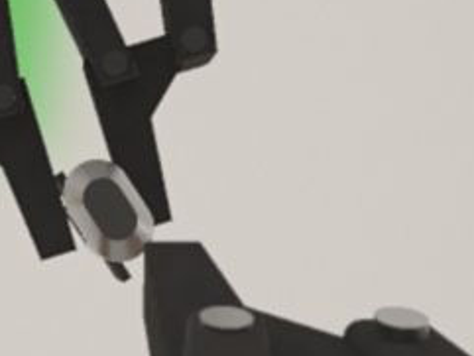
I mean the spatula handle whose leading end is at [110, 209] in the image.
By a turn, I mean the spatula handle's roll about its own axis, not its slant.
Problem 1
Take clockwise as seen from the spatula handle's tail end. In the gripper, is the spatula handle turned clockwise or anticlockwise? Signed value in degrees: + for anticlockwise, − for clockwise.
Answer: -16.0
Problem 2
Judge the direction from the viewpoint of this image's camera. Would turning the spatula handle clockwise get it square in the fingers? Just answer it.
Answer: yes
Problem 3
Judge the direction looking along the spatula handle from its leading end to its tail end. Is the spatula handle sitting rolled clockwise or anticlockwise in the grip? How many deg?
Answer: 16.0 deg anticlockwise
